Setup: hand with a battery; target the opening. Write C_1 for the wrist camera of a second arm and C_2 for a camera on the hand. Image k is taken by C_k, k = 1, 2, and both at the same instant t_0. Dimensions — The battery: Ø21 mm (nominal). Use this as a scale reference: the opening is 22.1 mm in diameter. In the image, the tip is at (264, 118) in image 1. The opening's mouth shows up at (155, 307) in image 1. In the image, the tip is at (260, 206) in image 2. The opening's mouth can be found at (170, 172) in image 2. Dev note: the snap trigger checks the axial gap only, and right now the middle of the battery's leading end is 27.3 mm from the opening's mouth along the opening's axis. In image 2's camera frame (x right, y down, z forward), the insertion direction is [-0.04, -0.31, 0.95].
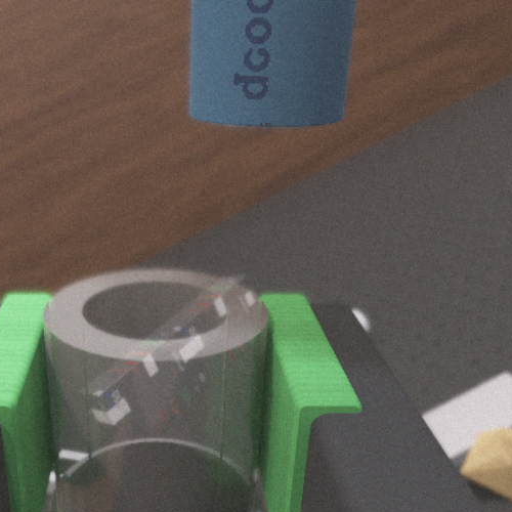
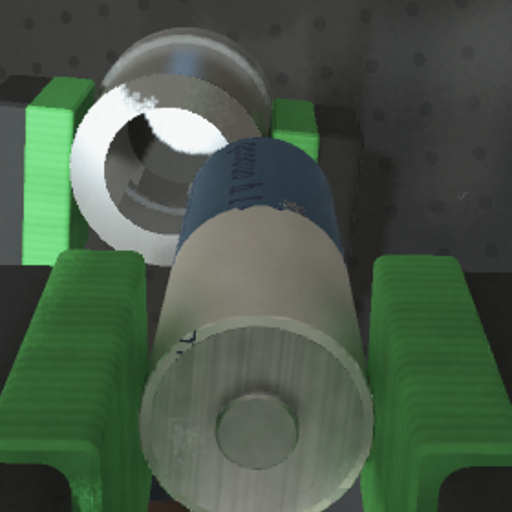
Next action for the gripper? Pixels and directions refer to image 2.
Move the battery 15.4 mm left and 1.7 mm down in the image. Then slide it straight in.
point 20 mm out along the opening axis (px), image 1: (155, 175)
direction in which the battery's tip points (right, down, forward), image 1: [0.00, 0.92, 0.38]
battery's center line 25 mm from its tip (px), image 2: (259, 262)
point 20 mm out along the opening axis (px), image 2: (159, 205)
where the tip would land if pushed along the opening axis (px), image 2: (261, 162)
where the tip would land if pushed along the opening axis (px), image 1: (253, 299)
